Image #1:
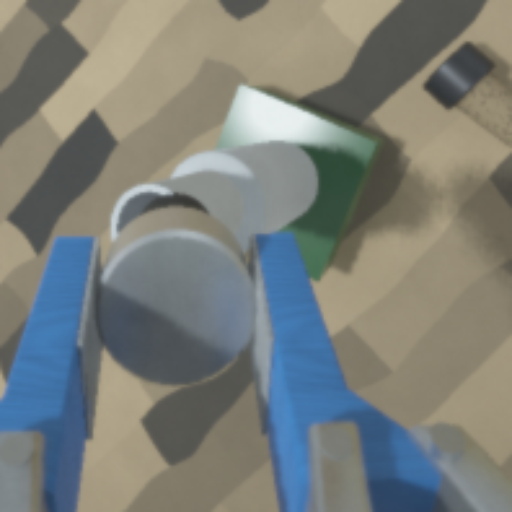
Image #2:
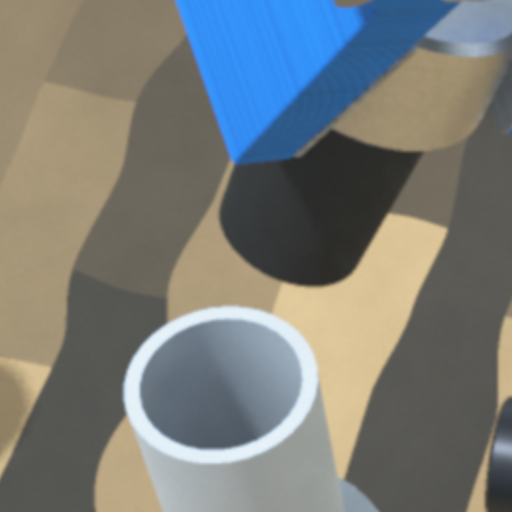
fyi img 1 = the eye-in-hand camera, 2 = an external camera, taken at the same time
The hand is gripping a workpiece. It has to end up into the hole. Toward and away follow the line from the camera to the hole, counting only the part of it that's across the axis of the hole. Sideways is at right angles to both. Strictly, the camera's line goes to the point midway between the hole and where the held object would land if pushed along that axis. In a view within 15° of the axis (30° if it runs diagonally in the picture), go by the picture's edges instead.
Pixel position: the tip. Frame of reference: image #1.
[175, 230]

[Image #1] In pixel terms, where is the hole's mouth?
[150, 230]

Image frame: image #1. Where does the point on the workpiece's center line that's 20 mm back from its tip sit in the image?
[175, 259]

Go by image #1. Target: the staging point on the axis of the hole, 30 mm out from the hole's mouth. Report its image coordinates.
[96, 251]

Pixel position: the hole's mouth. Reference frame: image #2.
[221, 382]

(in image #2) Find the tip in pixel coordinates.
[291, 231]

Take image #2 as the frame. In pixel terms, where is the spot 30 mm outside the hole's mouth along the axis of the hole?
[182, 242]

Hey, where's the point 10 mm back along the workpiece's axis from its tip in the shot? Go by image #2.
[315, 179]

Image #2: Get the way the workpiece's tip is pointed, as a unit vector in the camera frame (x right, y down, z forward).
[-0.43, 0.59, 0.69]

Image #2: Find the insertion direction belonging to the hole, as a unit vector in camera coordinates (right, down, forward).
[-0.02, 0.54, 0.84]

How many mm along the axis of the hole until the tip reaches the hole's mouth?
17.6 mm

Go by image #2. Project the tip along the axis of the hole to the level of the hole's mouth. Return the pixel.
[306, 312]

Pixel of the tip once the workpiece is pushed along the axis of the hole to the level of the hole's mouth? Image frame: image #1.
[200, 219]

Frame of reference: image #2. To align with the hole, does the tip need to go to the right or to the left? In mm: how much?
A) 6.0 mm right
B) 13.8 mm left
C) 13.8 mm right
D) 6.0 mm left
B

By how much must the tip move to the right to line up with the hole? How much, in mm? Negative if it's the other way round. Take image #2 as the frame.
-13.8

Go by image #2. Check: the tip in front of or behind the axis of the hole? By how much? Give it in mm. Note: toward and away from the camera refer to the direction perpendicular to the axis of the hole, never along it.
9.0 mm behind

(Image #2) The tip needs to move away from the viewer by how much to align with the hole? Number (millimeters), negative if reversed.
-9.0

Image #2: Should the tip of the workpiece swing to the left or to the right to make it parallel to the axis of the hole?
right

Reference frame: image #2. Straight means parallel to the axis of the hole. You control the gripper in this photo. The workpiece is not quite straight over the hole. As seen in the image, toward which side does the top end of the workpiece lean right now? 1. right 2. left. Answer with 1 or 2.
1

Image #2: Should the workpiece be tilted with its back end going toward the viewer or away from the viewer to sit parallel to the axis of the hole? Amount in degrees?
1 degree toward

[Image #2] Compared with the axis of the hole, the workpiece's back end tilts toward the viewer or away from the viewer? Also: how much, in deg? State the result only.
1 degree away
